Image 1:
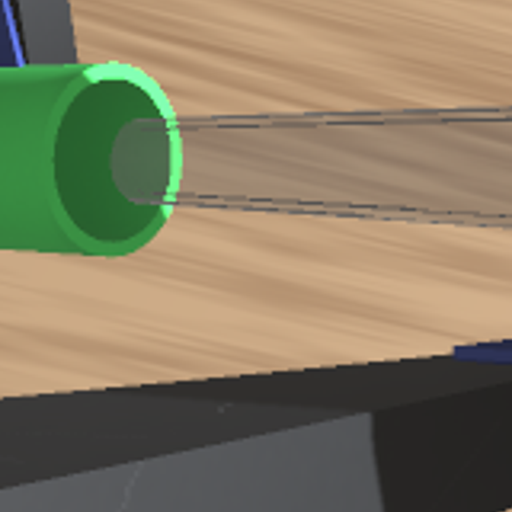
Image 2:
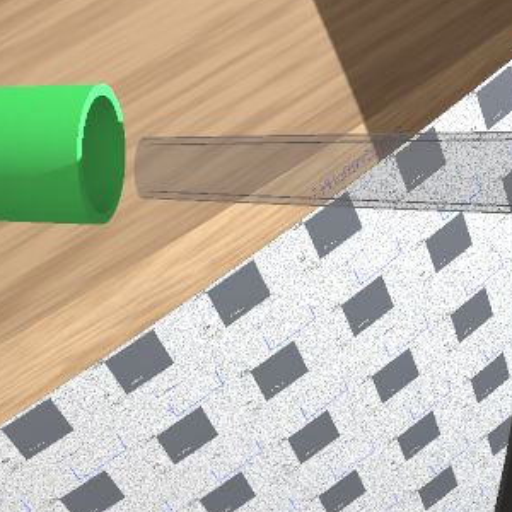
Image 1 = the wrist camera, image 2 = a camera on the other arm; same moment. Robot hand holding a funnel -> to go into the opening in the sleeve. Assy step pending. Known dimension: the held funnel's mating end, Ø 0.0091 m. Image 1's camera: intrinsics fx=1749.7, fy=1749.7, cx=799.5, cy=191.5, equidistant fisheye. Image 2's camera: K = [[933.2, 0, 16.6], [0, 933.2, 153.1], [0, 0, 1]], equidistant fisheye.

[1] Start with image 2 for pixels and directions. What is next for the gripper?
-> It's lined up and straight, so slide it straight in.
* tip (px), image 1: (141, 160)
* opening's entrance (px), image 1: (114, 160)
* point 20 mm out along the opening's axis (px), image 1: (278, 162)
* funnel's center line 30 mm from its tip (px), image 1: (412, 165)
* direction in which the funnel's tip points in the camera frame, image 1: [-0.90, -0.02, 0.43]
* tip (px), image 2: (143, 168)
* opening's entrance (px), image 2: (103, 154)
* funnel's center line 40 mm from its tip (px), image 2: (485, 172)
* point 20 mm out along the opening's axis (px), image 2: (265, 155)
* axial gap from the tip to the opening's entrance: 5.4 mm
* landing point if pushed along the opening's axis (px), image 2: (101, 167)
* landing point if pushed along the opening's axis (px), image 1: (100, 160)
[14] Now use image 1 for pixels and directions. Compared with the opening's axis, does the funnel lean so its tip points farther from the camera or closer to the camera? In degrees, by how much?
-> farther, 0.3°
